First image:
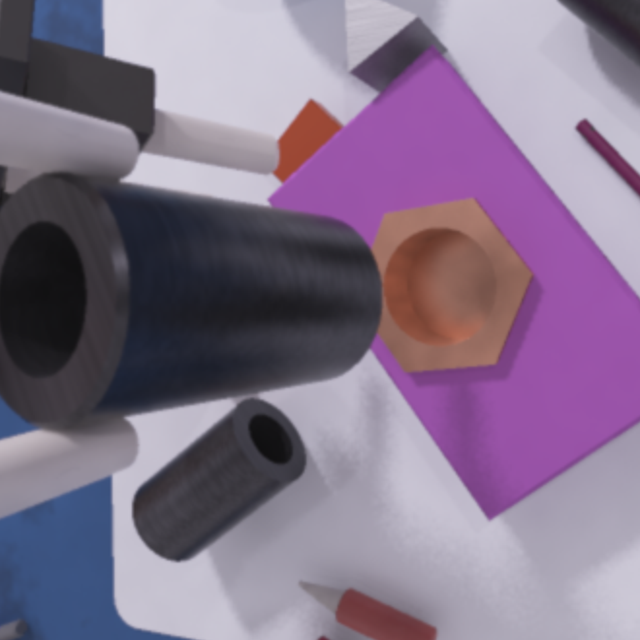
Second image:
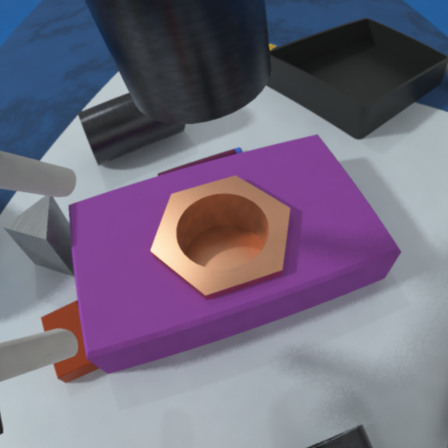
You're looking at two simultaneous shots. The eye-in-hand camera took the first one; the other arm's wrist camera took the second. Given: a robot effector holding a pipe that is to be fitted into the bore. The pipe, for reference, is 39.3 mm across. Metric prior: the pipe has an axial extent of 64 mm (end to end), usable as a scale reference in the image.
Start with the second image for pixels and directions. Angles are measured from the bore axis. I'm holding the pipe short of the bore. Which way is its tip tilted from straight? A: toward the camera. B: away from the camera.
B

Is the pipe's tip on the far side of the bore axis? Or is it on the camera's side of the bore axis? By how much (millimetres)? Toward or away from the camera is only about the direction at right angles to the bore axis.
5.0 mm to the camera's side

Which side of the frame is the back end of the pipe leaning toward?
Left

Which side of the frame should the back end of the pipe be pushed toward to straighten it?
Right
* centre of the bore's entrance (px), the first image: (438, 286)
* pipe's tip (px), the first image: (313, 297)
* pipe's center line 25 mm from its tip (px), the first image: (234, 298)
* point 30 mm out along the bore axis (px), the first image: (409, 289)
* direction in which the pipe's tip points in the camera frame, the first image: [0.50, 0.04, 0.86]
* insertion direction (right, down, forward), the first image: [0.32, 0.00, 0.95]
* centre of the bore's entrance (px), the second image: (222, 228)
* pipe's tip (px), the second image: (199, 72)
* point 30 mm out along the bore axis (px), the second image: (217, 182)
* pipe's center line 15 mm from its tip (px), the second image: (187, 29)
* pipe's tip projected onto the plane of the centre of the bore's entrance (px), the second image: (219, 238)
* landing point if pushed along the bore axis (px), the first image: (424, 288)
